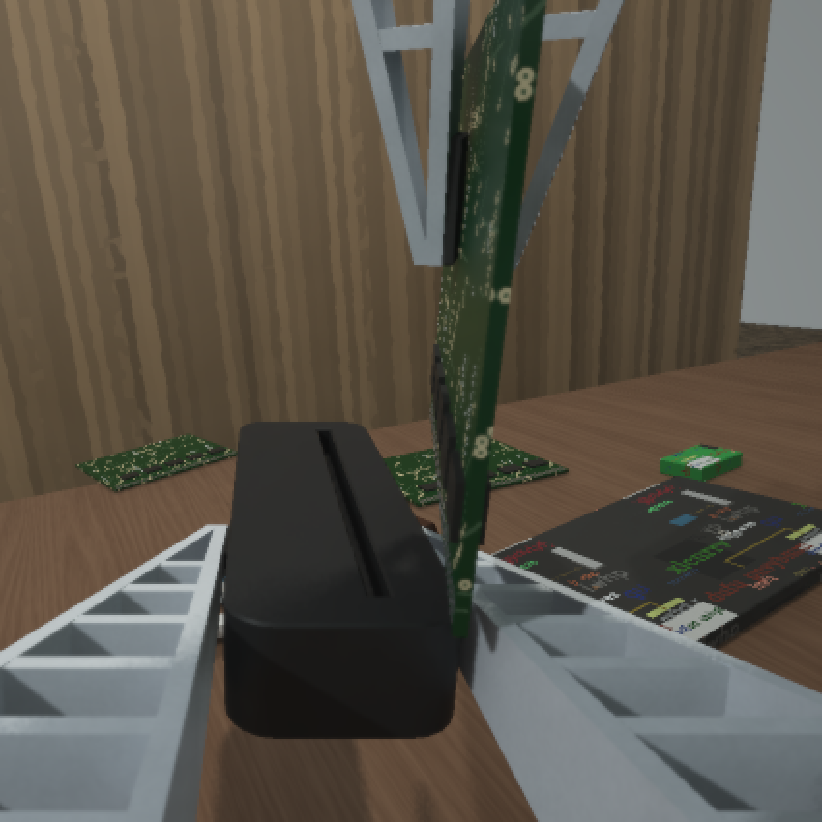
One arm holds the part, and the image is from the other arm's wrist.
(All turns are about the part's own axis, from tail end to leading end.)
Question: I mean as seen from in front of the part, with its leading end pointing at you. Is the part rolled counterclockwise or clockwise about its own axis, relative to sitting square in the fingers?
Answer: Clockwise

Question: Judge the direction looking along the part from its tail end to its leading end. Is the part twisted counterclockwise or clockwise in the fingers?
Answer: Counterclockwise

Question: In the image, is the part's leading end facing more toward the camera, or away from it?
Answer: Away
